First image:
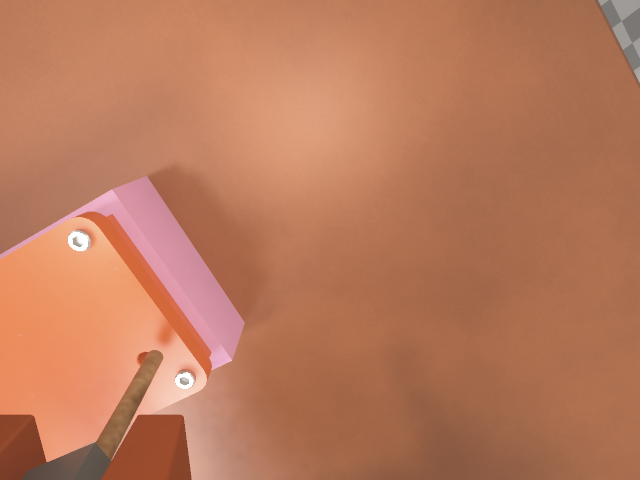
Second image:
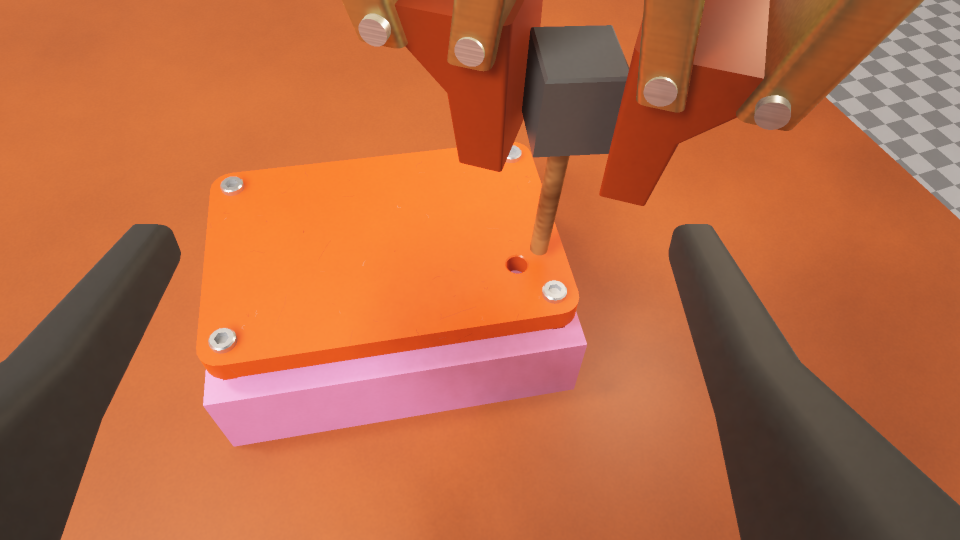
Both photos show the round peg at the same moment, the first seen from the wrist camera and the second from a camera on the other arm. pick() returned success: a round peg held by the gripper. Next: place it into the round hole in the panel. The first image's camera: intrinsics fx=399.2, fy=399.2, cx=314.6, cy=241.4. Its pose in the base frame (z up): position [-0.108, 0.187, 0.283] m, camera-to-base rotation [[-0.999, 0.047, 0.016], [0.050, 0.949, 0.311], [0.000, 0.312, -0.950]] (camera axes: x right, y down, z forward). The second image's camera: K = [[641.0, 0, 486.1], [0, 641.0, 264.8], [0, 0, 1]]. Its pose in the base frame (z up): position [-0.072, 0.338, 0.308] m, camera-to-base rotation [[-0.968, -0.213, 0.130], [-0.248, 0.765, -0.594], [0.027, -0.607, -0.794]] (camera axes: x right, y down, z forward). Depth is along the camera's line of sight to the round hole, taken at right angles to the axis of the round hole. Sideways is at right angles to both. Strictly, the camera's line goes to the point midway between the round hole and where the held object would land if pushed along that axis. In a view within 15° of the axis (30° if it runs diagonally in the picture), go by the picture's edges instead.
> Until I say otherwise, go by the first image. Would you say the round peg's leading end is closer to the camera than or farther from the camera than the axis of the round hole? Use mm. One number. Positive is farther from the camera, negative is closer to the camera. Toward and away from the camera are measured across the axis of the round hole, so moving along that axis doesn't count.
-5.1

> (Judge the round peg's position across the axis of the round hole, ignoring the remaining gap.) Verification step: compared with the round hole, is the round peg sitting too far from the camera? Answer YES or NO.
NO

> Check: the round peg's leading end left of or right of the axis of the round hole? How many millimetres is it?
Right, 1.3 mm

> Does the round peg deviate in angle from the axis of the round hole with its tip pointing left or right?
Left
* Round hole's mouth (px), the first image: (146, 360)
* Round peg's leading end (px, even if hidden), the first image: (155, 355)
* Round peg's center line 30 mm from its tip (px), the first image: (103, 451)
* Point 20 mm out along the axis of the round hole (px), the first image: (110, 414)
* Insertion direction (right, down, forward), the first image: [0.00, -0.31, 0.95]
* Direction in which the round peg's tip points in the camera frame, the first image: [-0.04, -0.34, 0.94]
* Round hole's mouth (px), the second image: (516, 264)
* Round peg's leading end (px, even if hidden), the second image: (538, 249)
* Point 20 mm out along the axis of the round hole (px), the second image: (523, 204)
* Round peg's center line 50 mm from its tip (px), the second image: (577, 68)
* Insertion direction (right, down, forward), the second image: [-0.03, 0.61, 0.79]
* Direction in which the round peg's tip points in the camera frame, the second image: [-0.06, 0.58, 0.81]
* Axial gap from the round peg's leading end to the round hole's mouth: 2.9 mm
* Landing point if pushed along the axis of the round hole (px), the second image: (537, 257)
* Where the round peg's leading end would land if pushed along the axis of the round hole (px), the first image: (159, 349)

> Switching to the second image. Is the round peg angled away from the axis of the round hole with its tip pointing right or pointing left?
Left

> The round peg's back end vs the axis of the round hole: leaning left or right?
Right
